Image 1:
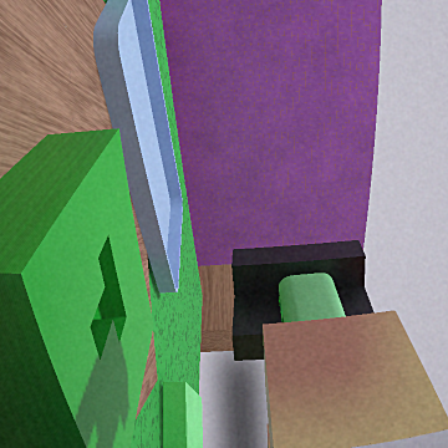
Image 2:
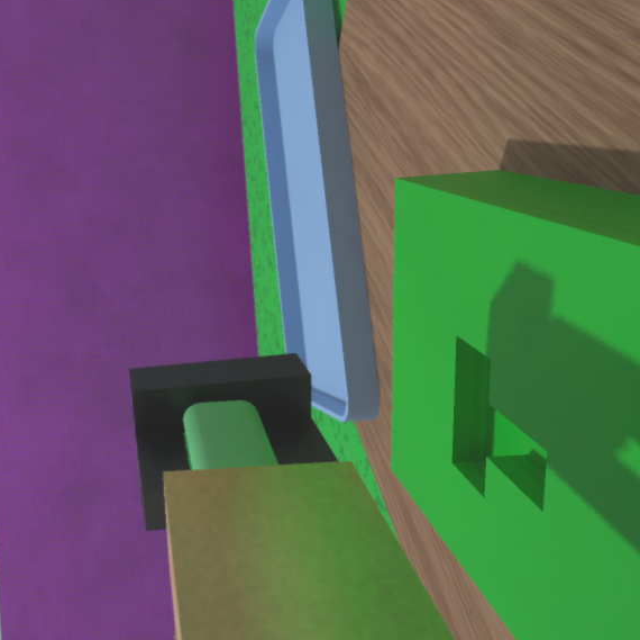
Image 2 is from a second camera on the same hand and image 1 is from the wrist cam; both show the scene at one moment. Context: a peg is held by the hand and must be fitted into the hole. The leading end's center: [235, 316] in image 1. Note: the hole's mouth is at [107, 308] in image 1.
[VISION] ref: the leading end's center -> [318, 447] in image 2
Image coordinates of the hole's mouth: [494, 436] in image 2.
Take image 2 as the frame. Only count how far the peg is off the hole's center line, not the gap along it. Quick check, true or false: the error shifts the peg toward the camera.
True
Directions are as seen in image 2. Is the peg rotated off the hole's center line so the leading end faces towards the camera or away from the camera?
Away
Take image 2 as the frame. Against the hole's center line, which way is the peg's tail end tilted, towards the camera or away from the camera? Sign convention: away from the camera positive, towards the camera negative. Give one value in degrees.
-2
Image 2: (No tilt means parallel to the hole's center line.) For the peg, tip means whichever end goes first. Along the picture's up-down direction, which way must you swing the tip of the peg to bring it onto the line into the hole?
Downward
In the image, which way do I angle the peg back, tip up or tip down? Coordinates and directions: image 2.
Tip down
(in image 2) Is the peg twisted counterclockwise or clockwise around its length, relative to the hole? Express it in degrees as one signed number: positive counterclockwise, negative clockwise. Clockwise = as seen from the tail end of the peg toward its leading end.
-4
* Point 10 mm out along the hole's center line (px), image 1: [139, 307]
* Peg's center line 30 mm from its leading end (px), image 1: [338, 309]
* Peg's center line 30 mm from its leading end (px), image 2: [178, 460]
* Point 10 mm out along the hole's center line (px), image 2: [446, 439]
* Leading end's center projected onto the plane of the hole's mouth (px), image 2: [504, 436]
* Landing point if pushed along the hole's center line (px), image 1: [106, 321]
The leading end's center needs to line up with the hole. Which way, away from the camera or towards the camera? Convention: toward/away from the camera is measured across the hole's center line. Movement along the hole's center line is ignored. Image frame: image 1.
Away
